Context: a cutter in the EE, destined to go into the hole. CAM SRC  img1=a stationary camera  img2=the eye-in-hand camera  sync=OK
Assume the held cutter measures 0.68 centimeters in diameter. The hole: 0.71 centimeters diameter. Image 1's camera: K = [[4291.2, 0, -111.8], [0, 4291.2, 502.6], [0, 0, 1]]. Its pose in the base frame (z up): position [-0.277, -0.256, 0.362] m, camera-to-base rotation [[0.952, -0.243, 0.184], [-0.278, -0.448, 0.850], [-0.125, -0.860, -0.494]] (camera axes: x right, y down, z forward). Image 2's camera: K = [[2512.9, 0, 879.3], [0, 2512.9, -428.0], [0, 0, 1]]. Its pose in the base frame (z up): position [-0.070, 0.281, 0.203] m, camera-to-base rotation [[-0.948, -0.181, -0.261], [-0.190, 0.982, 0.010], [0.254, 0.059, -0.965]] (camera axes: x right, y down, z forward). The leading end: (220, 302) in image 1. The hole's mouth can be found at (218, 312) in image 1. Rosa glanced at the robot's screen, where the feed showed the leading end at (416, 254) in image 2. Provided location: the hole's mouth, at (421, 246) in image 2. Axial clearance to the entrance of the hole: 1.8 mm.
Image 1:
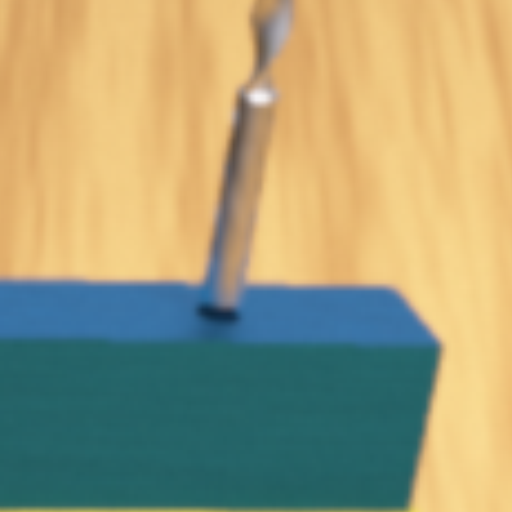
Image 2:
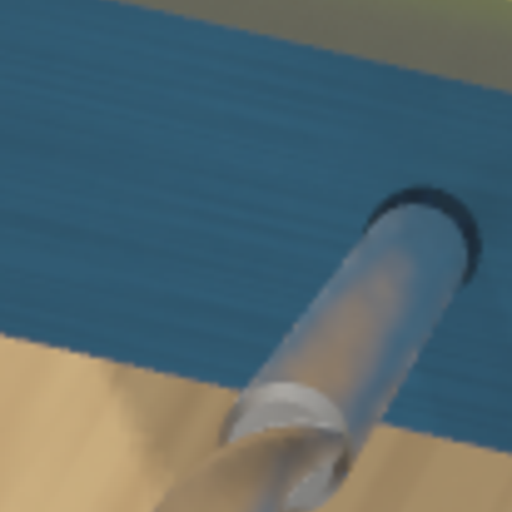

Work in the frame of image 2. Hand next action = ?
It's lined up and straight, so push it straight in.
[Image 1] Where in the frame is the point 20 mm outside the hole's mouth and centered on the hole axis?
(239, 198)
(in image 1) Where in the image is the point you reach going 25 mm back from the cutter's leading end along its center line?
(246, 158)
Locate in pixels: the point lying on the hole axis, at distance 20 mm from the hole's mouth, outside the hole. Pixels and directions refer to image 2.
(358, 339)
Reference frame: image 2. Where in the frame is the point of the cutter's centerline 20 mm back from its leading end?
(351, 350)
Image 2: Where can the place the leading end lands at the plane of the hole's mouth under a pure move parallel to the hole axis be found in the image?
(421, 247)
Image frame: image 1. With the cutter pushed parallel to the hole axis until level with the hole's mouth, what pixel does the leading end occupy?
(218, 312)
